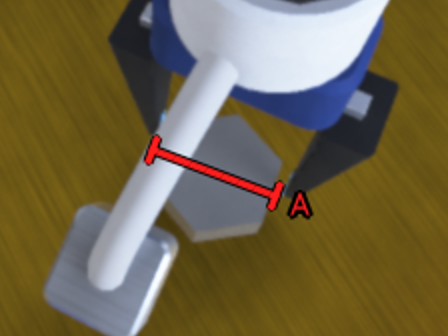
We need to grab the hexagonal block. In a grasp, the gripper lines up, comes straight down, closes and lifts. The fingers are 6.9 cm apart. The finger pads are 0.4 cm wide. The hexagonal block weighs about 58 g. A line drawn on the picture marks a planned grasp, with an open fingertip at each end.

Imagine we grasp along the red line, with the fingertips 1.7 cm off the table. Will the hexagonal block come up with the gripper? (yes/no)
yes
